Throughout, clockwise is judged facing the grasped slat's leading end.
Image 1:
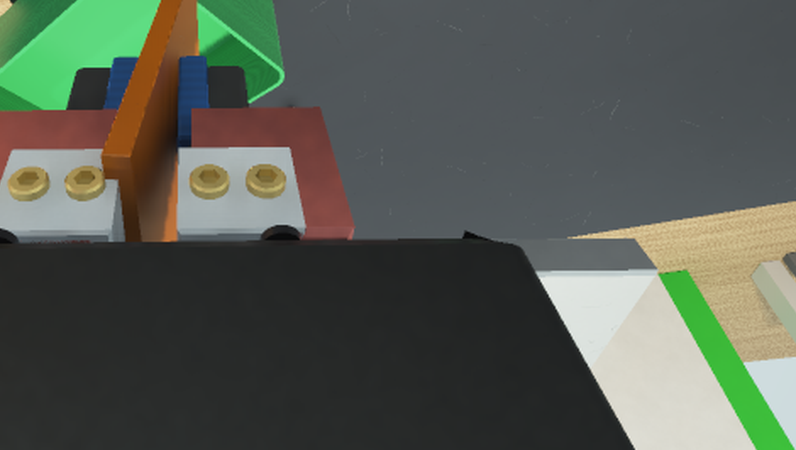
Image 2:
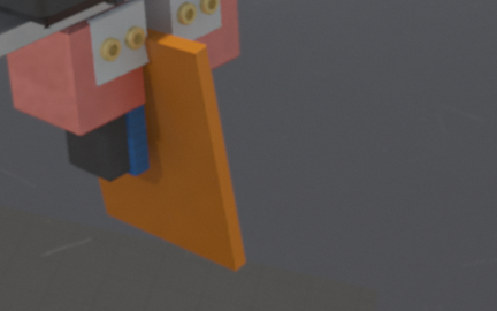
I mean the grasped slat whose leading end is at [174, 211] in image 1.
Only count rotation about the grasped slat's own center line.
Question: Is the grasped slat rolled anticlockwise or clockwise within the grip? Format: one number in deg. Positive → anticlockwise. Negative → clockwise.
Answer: 8

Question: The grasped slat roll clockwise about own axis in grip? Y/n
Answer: no

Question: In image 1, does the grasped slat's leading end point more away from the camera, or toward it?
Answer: away
